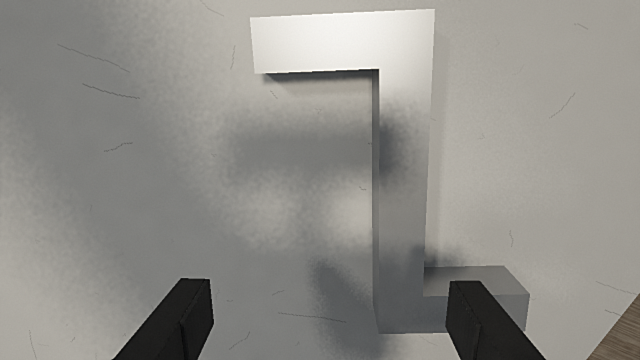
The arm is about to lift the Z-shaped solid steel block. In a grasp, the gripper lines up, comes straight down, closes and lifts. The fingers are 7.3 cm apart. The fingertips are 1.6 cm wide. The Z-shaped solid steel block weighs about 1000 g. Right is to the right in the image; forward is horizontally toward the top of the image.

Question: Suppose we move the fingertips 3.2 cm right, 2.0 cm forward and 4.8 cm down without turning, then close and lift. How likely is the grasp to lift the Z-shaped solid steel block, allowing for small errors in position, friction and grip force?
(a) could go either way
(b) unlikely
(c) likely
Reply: b

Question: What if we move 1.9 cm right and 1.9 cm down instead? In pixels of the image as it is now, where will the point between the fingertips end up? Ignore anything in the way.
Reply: (382, 272)

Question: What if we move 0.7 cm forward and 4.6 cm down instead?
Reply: (329, 222)

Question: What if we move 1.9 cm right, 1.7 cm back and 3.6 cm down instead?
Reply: (374, 287)

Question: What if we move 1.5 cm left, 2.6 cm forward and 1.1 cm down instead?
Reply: (283, 211)

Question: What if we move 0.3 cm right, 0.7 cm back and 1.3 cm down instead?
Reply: (336, 299)

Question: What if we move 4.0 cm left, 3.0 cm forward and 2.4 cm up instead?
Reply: (154, 248)
